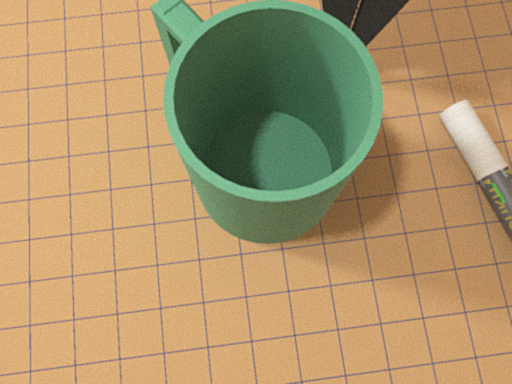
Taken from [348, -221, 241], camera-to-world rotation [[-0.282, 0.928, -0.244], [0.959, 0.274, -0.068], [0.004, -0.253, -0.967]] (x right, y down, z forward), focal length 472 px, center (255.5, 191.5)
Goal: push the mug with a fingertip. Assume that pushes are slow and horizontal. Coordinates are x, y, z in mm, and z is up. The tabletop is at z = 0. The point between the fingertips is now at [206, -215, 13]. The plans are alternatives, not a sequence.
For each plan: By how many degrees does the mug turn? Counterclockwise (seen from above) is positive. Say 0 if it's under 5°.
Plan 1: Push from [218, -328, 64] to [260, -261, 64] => 0
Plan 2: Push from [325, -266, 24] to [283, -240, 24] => 34
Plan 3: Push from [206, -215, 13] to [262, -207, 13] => -21
